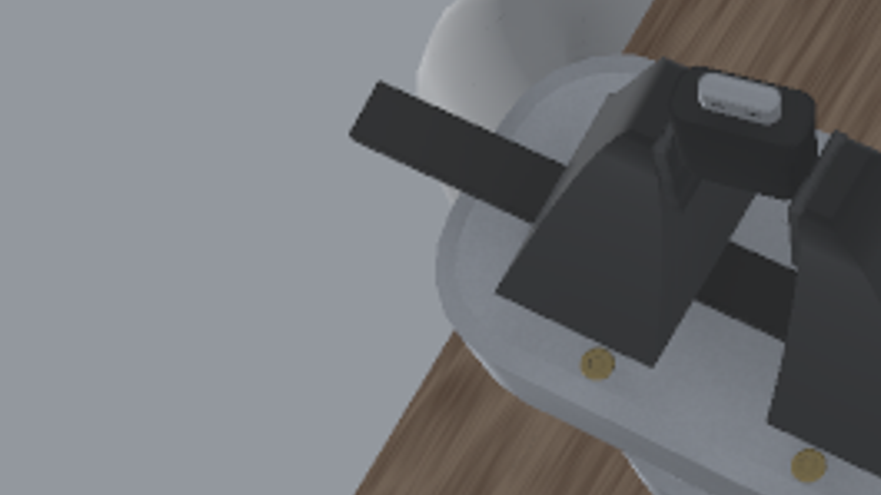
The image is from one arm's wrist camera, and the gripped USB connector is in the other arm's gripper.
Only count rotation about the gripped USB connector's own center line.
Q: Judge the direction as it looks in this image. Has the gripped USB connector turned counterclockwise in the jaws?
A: yes

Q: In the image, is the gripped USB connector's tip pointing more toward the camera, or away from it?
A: toward

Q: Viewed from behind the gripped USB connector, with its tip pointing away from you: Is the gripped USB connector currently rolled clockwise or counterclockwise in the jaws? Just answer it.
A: clockwise

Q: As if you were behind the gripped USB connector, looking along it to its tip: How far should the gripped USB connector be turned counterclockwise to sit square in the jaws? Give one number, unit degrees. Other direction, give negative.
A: 9
